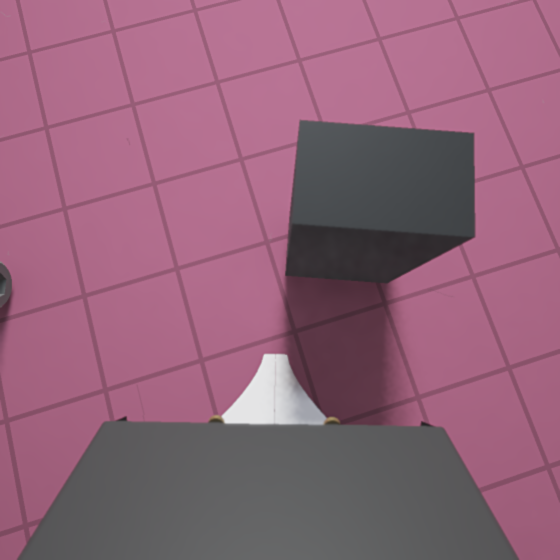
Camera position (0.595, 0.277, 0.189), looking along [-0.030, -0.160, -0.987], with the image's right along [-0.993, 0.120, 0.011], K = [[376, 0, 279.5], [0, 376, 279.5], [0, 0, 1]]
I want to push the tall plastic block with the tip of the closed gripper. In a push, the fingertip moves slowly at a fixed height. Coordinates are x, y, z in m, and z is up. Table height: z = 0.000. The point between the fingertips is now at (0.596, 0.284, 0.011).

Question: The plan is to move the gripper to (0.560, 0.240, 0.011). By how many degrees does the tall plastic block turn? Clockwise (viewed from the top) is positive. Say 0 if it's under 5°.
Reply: 0

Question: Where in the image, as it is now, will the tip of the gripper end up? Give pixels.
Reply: (339, 255)

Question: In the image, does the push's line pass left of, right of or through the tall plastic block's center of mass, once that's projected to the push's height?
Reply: Through it

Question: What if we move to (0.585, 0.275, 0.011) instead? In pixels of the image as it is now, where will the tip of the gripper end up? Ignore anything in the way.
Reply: (297, 335)

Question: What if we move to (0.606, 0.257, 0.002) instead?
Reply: (248, 304)

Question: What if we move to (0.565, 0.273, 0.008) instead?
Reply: (337, 325)

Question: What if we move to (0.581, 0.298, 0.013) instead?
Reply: (311, 384)
